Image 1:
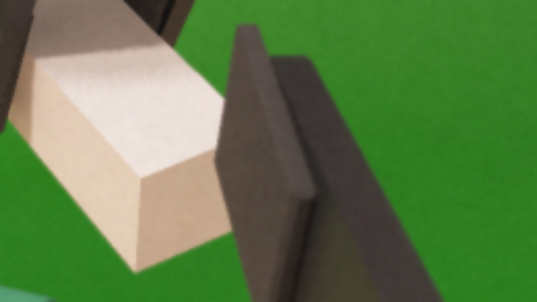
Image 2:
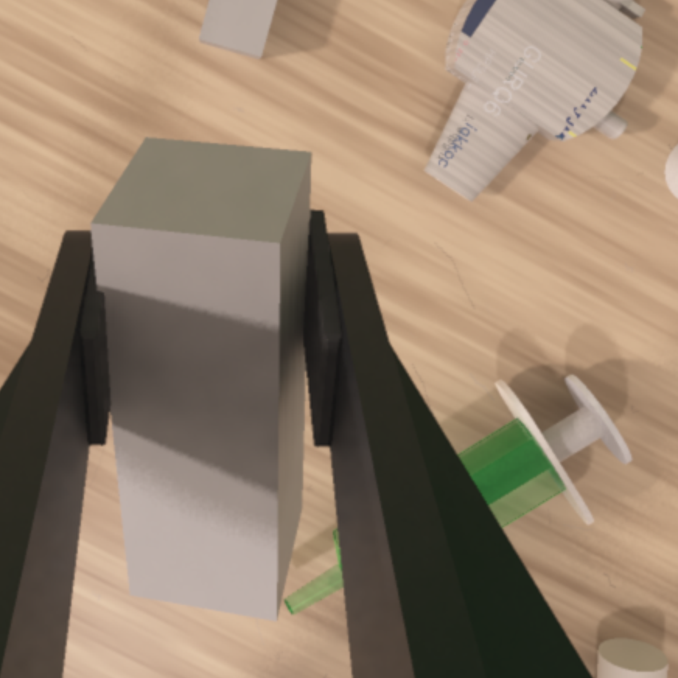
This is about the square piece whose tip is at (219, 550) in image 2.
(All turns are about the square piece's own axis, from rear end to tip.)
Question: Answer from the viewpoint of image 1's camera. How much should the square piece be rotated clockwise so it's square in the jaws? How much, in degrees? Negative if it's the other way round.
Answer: 13
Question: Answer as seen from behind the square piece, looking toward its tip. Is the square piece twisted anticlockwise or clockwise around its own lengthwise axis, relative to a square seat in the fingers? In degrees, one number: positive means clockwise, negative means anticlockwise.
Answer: 13
